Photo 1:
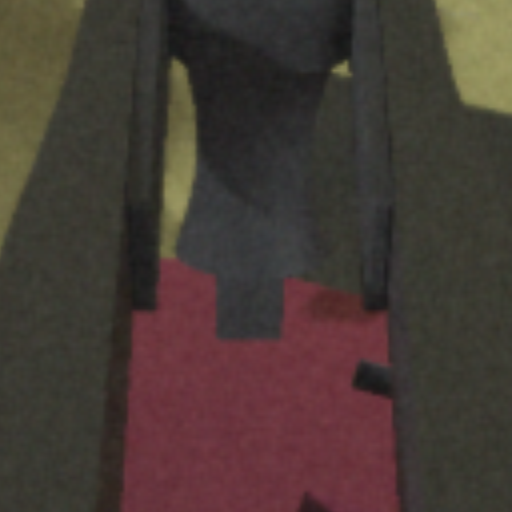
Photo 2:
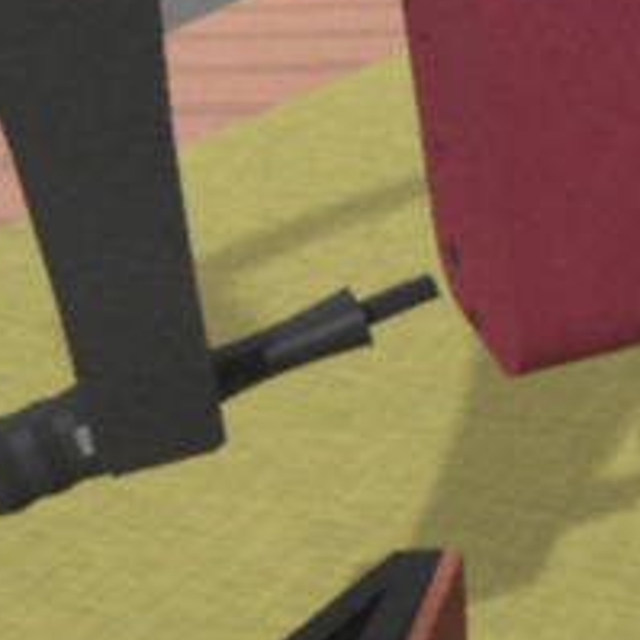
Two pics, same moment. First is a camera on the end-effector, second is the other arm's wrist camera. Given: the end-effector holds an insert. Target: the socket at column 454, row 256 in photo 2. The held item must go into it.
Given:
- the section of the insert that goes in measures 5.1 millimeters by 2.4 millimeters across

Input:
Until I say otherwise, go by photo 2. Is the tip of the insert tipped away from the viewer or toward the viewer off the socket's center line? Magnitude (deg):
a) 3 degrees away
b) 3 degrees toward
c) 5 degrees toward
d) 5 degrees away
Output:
b
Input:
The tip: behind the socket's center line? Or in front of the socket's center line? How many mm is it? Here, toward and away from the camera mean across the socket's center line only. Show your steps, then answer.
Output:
Photo 2: tip at (433, 284), socket at (454, 256)
Photo 1: tip at (248, 329), socket at (388, 382)
Let g be the gap along the axis, d the offset away from photo 2's camera, and s the offset downward in photo 2
s ≈ 2.4 mm
In photo 2 it looks 2.6 mm out along the axis: 0.98 g + 0.19 d = 2.6
In photo 1 it looks -11.0 mm across the axis (right is positive): 0.98 d - 0.22 s = -11.0
Solving: g = 4.7 mm, d = -10.7 mm
Final answer: in front, 10.7 mm
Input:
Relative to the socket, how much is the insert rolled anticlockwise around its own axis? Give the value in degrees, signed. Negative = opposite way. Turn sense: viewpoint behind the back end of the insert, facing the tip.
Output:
+18
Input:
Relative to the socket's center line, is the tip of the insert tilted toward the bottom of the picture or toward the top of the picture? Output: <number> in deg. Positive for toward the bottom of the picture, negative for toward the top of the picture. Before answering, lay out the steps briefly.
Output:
Tip at (433, 284)
30 mm back along its center line: (137, 408)
If it were straight, that would be at (118, 354)
The difference has a component of 57.4 px toward the bottom of the picture
At about 10.5 px/mm, that's 57.4 / 10.5 = 5.5 mm
Its back end leans asin(5.5 / 30) = 11° that way, so its tip points toward the top of the picture
Final answer: -11
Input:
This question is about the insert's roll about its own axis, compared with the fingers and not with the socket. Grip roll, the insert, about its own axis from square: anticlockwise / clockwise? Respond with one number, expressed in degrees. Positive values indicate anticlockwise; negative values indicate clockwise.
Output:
0
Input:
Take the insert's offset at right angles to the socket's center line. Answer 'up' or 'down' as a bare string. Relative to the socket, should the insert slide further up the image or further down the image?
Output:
up
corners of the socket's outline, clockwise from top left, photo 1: (360, 359), (425, 377), (418, 405), (351, 387)
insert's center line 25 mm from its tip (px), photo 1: (257, 61)
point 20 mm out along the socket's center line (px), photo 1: (401, 216)
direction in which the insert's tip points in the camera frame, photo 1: [-0.03, 0.89, 0.45]
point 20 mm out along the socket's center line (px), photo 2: (268, 297)
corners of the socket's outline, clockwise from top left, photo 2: (446, 238), (459, 254), (462, 275), (449, 259)
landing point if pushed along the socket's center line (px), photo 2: (478, 274)
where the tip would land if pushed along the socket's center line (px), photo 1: (249, 366)
